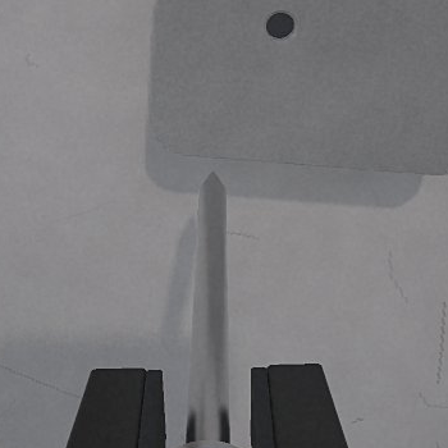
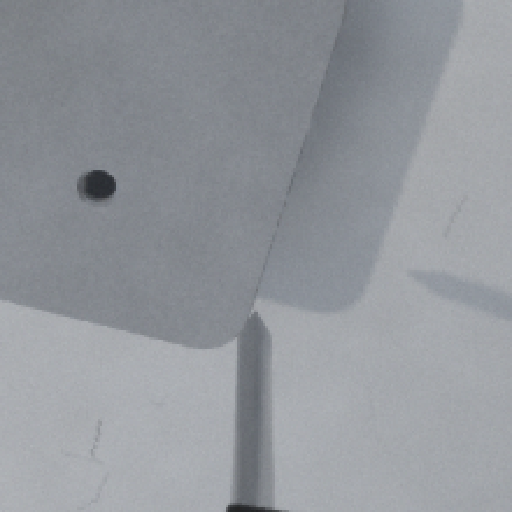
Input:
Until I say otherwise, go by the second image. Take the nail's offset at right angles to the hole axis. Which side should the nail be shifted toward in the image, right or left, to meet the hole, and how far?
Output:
Left, 28.5 mm

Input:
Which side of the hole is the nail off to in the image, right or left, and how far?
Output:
Right, 28.5 mm

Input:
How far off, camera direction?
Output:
13.4 mm too far from the camera.

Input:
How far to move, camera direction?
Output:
13.4 mm toward the camera.

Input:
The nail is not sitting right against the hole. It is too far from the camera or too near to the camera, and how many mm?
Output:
Too far from the camera, by 13.4 mm.
